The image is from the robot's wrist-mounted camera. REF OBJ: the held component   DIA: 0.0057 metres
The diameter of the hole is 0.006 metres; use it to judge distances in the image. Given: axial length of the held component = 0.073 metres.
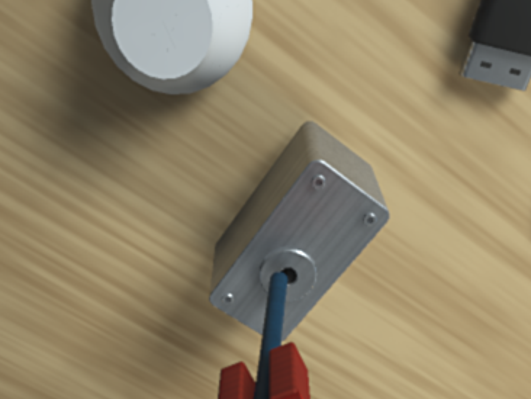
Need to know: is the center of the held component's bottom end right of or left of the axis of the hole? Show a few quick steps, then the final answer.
Tip at [278, 278], hole at [288, 276]
Gap along the axis ≈ 3.7 mm
Pushed straight in, it lands at [278, 273]
Its miss has a component of 9.3 px left
Scale that way ≈ 3.09 px/mm
Offset = 9.3 / 3.09 = 3.0 mm
Answer: Left
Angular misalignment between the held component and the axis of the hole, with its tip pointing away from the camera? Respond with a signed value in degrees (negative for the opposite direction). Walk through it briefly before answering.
If it were straight, the held component would be seen about 28° from end-on
It's seen about 31° from end-on
Its rear end leans 31 - 28 = 3° farther from the camera, so its tip points closer to the camera
Answer: -3
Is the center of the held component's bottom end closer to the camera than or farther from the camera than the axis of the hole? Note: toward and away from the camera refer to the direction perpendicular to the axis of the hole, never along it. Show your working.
Tip at [278, 278], hole at [288, 276]
Gap along the axis ≈ 3.7 mm
Pushed straight in, it lands at [278, 273]
Its miss has a component of 3.9 px closer to the camera
Scale that way ≈ 2.79 px/mm
Offset = 3.9 / 2.79 = 1.4 mm
Answer: Closer
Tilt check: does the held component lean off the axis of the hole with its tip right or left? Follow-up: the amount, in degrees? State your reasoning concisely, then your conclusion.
Tip at [278, 278]
50 mm back along its center line: [267, 377]
If it were straight, that would be at [283, 368]
The difference has a component of 17.0 px left
At about 3.79 px/mm, that's 17.0 / 3.79 = 4.5 mm
Its rear end leans asin(4.5 / 50) = 5° that way, so its tip points right
Answer: Right, 5°
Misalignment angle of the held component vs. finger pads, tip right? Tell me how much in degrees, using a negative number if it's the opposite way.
6
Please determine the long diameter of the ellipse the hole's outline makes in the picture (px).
18 px
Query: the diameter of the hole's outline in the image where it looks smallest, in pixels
16 px
